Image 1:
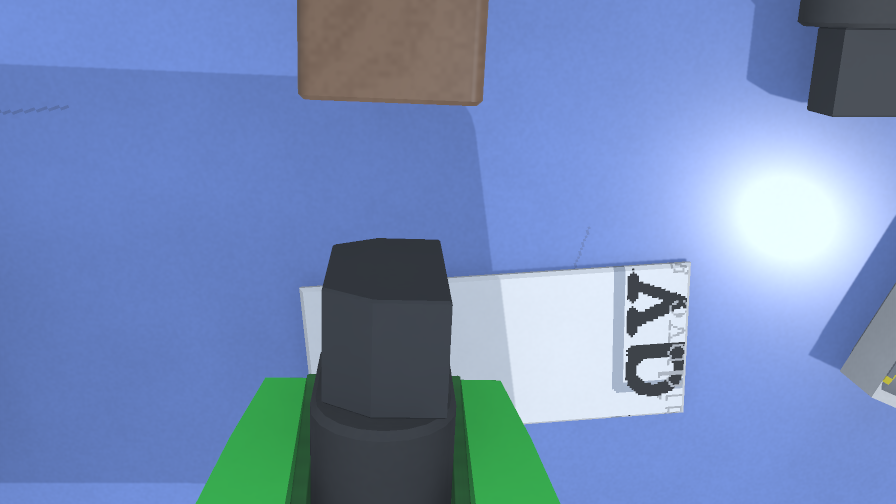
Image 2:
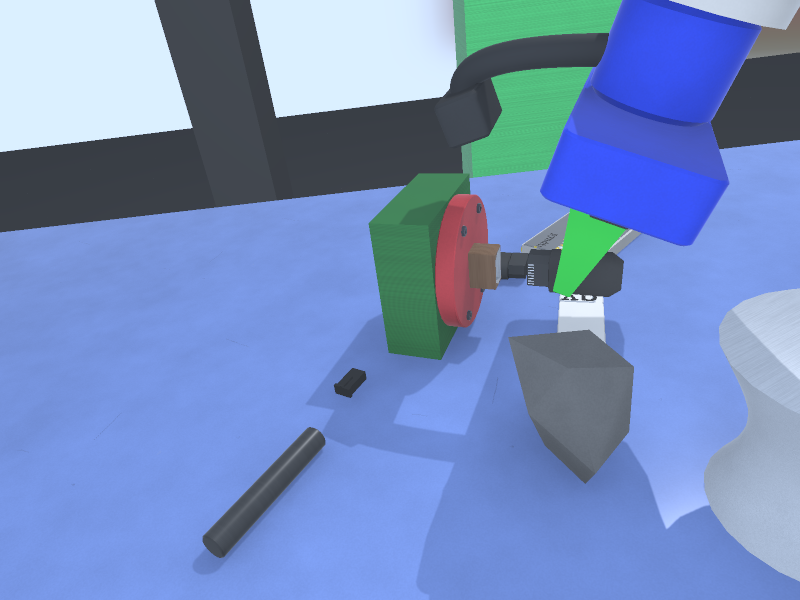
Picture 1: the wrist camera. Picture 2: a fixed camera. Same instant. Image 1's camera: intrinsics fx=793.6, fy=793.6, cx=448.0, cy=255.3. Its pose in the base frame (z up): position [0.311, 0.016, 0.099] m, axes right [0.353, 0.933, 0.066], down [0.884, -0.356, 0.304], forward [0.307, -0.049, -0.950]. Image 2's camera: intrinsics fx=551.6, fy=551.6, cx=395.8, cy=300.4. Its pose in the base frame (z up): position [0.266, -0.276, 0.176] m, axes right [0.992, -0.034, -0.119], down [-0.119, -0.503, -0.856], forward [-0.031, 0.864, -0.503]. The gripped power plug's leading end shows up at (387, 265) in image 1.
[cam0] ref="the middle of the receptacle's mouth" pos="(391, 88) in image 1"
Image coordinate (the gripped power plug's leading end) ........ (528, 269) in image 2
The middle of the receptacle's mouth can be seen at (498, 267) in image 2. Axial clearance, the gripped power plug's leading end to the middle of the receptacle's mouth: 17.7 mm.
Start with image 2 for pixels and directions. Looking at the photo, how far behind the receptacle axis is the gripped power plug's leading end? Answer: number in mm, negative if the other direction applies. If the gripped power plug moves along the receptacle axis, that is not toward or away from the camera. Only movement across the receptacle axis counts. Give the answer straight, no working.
0.0
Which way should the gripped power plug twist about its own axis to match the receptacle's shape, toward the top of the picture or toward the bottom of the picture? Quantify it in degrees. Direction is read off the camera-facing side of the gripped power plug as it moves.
0°
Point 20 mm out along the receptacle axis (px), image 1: (386, 286)
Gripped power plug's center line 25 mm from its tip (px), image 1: (381, 478)
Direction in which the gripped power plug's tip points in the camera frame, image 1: [0.05, -0.95, -0.30]
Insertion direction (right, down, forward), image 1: [0.05, -0.95, -0.30]
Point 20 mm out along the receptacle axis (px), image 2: (532, 269)
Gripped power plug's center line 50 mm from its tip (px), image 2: (621, 275)
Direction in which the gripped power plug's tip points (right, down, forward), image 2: [-0.92, -0.09, 0.37]
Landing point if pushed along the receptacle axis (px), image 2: (498, 267)
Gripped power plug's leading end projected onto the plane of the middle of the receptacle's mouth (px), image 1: (391, 88)
